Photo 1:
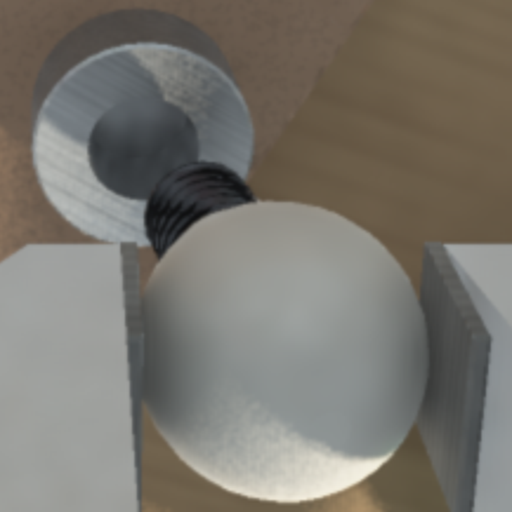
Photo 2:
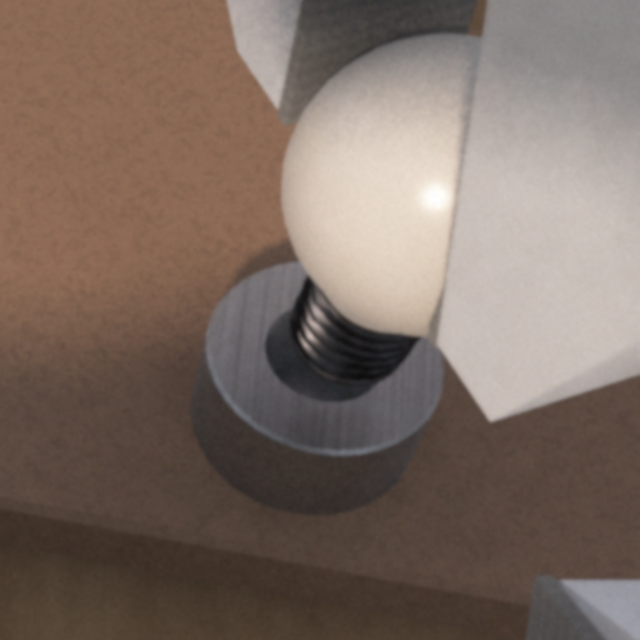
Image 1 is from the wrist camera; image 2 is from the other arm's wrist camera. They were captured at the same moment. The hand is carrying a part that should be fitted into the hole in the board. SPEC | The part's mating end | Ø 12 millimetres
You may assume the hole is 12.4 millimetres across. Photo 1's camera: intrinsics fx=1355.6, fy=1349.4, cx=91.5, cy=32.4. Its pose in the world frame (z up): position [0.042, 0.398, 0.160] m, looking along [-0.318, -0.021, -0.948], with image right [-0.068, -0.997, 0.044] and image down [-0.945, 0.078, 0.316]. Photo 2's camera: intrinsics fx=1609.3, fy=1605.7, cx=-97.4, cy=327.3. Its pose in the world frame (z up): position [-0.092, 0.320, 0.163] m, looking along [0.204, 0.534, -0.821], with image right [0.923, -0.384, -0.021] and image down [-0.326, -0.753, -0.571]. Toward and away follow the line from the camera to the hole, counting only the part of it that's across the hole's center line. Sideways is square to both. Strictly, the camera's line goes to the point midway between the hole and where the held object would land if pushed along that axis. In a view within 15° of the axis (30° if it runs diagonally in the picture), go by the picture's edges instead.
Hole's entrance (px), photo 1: [143, 149]
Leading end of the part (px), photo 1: [197, 211]
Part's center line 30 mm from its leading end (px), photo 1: [291, 368]
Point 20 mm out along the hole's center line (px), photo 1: [160, 231]
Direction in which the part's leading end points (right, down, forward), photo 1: [-0.19, -0.31, 0.93]
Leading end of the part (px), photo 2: [347, 333]
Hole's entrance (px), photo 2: [325, 351]
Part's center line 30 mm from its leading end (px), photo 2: [449, 165]
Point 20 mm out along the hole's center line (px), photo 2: [366, 233]
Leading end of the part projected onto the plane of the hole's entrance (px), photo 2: [325, 394]
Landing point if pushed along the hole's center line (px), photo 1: [185, 168]
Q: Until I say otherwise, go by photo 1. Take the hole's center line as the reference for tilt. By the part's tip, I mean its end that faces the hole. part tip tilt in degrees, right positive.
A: -8.0
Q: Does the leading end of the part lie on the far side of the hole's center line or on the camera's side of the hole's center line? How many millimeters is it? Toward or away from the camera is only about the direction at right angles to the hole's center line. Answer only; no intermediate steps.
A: Far side, 3.4 mm
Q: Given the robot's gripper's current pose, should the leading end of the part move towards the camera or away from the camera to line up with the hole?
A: Towards
